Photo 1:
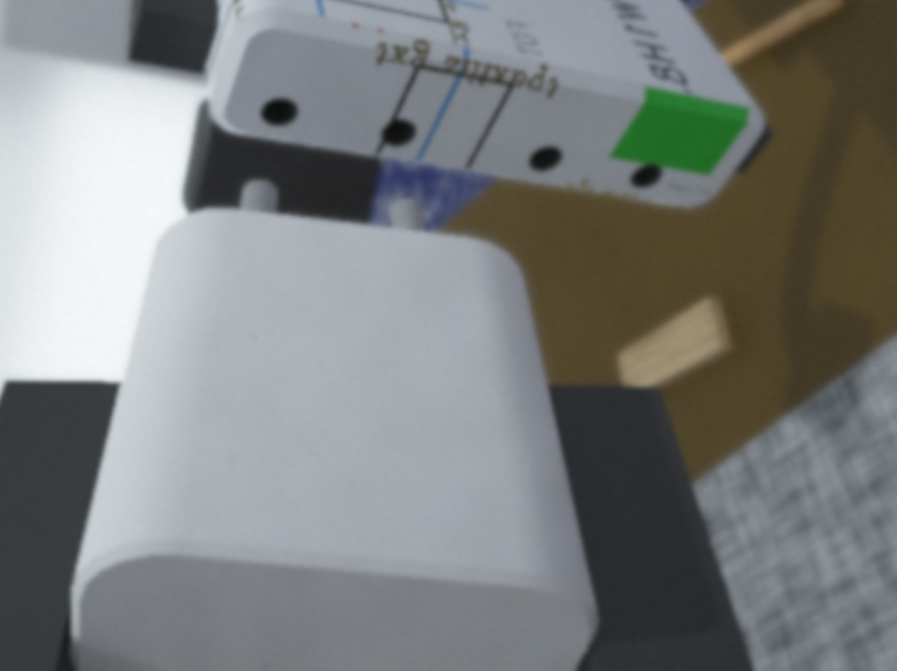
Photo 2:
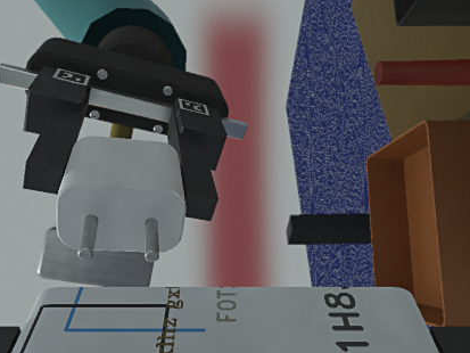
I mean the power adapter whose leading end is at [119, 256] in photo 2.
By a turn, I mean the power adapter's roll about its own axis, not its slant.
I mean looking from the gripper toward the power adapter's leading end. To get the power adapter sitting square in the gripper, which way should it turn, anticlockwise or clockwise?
anticlockwise
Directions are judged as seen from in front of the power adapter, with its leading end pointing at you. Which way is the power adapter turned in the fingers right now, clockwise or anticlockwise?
anticlockwise
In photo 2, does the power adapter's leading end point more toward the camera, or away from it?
toward
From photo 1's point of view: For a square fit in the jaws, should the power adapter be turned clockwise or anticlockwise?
anticlockwise
